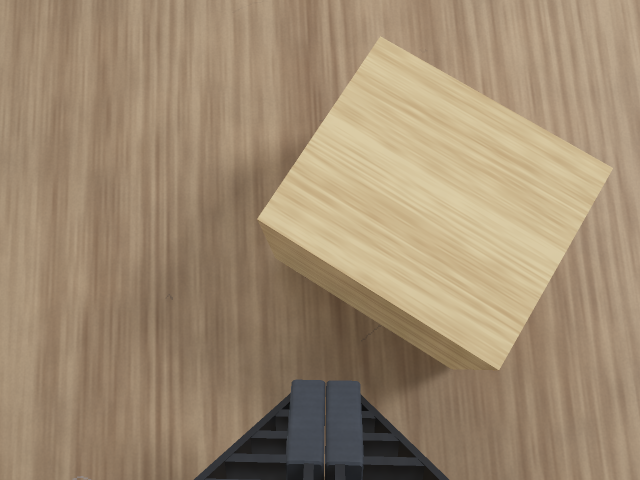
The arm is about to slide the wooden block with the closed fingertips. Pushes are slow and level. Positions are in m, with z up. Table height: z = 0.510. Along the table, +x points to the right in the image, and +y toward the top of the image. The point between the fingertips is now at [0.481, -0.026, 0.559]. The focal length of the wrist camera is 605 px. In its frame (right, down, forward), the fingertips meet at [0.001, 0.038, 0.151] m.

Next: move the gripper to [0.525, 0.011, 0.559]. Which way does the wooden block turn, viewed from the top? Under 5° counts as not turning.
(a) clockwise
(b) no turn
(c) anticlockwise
c

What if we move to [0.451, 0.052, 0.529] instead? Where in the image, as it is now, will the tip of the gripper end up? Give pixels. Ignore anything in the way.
[234, 141]

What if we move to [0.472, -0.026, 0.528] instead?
[295, 387]

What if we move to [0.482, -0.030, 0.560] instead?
[332, 408]

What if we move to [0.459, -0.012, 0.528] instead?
[253, 339]

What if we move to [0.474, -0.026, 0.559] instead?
[299, 391]

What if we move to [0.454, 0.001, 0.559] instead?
[224, 285]
